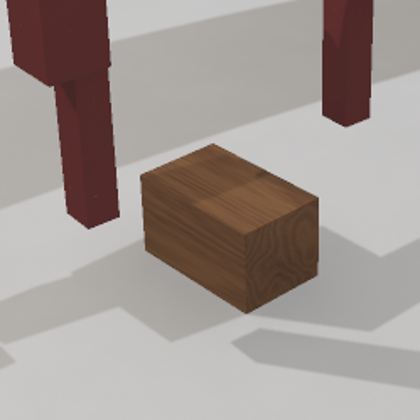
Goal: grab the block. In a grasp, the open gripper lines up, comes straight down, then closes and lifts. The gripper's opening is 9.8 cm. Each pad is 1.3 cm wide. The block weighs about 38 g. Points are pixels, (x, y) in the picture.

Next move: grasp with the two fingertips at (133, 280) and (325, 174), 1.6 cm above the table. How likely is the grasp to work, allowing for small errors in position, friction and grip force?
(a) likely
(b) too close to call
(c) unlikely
a
